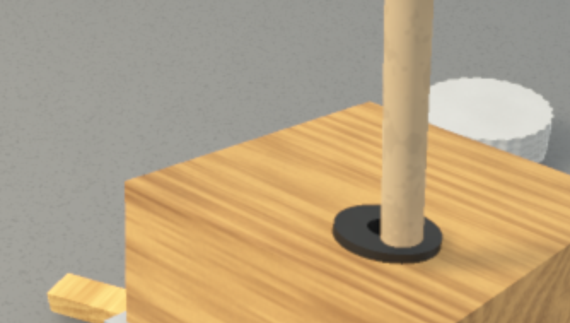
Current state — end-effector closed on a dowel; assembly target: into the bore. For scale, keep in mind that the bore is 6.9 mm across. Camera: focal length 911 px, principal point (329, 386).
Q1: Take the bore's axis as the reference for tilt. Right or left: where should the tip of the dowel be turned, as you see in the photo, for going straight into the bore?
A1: left

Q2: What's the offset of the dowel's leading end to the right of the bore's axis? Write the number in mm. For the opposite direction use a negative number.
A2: 2

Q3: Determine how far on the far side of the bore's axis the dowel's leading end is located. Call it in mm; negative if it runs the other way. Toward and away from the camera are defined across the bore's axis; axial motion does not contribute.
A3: -8

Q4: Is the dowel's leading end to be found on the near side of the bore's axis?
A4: yes
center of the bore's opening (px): (388, 228)
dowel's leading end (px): (401, 237)
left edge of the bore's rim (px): (367, 224)
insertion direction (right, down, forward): [-0.12, 0.81, 0.58]
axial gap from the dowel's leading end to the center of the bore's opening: 3 mm
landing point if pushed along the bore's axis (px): (399, 252)
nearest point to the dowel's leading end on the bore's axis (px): (390, 213)
